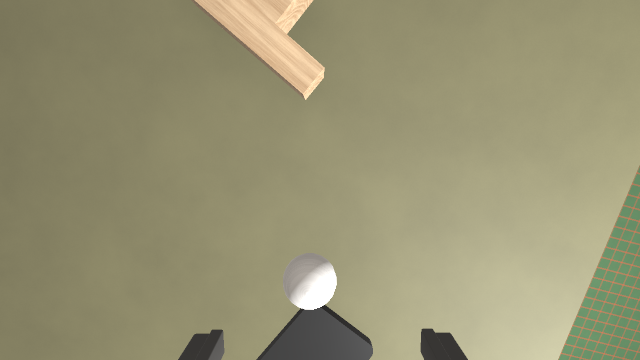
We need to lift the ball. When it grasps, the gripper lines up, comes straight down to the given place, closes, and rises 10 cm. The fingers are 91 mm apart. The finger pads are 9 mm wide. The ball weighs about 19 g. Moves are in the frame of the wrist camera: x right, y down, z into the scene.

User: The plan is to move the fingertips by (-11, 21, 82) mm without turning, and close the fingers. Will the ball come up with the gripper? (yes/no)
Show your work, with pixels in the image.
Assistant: Open fingertips: (245, 309) and (368, 308)
Their height above the table: 23 mm
Way in: clear.
The fingers overlap it by 8 mm from their tips.
They meet a corner or a slope.
That's too steep for friction to hold.
Answer: no
